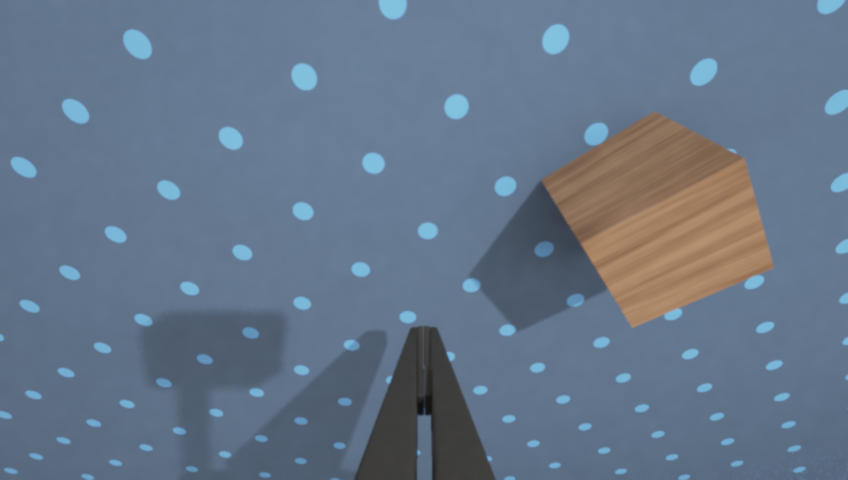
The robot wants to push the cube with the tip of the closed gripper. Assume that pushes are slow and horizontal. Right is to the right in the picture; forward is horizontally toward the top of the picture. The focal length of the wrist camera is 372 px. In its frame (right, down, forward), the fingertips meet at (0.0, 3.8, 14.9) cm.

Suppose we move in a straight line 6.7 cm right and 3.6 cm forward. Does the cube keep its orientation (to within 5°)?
Yes.

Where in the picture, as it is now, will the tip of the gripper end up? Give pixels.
(616, 263)

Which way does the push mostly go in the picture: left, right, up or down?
right

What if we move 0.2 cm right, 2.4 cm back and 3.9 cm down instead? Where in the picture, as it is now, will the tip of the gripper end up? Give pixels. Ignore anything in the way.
(427, 310)

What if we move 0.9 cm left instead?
(401, 335)

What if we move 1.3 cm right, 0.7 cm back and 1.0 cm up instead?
(458, 368)

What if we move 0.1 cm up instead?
(423, 336)

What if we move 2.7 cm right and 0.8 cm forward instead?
(494, 321)

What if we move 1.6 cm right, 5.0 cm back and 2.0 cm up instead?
(461, 451)
